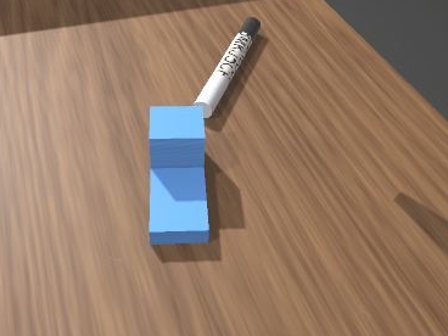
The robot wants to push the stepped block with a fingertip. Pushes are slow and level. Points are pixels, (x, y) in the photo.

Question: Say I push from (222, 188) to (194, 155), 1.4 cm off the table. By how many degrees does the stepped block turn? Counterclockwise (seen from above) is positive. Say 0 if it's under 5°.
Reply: 34
